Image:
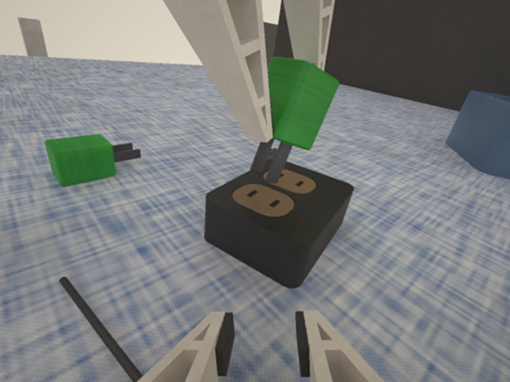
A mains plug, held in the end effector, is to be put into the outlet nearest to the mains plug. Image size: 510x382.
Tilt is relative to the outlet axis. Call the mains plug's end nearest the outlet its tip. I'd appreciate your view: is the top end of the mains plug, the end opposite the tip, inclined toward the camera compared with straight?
No
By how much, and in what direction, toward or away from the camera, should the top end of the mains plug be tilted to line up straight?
14° toward the camera
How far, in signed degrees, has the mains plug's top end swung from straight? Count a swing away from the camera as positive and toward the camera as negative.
+14°
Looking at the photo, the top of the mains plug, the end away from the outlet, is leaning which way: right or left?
right
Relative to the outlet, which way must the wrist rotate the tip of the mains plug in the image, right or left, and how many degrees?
Right, 13 degrees
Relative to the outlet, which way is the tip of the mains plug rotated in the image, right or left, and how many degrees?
Left, 13 degrees
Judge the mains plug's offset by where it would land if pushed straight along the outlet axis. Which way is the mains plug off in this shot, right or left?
It's off to the left.
